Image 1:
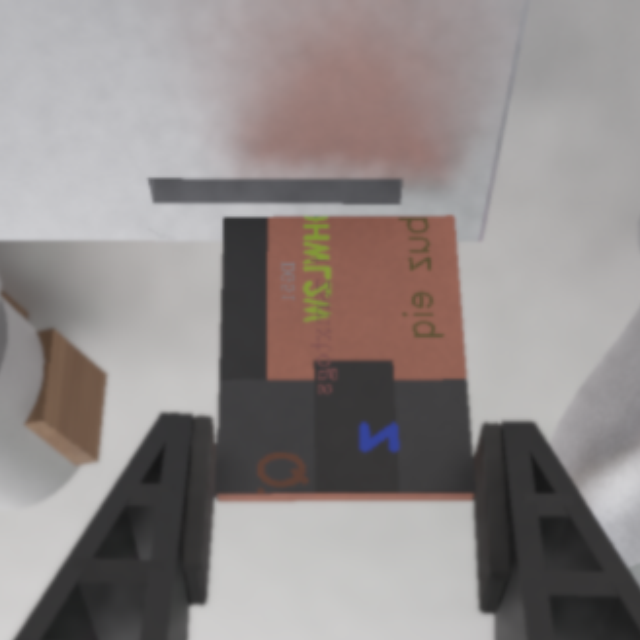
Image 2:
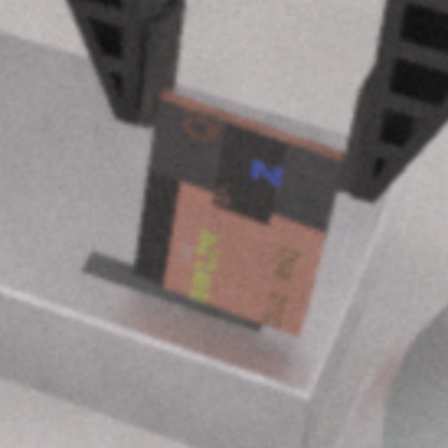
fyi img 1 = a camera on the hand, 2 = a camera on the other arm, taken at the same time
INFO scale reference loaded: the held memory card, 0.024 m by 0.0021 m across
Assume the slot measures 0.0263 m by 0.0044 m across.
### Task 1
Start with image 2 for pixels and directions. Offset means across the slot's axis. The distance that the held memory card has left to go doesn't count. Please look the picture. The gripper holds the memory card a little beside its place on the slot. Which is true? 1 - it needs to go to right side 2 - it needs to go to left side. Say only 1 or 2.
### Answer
2
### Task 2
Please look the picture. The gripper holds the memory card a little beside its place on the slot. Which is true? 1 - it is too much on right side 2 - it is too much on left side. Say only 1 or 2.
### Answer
1
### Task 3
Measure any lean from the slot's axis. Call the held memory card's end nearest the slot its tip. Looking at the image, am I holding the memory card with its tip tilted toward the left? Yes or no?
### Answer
Yes
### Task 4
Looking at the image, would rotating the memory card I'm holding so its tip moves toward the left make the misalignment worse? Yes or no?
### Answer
Yes
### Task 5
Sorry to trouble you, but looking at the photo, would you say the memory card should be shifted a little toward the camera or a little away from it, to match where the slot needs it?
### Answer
away
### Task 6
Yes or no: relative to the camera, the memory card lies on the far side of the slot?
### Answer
No
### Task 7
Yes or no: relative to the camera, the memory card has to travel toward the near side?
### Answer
No
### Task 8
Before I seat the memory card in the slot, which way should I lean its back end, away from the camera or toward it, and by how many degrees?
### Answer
Toward the camera, by 2 degrees.
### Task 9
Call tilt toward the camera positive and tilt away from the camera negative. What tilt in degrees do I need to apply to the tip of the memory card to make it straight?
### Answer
-2°
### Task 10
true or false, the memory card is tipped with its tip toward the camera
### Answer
true
